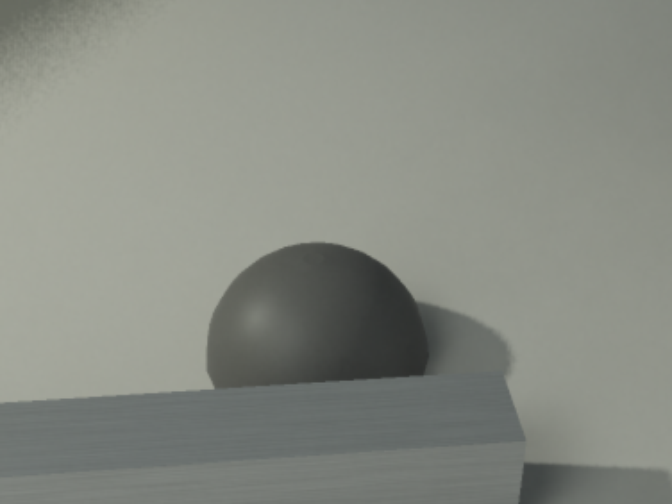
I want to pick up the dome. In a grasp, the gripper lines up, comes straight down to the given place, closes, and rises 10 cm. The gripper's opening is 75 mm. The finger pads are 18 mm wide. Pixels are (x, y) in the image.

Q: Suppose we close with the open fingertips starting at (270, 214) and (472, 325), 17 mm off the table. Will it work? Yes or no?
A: No
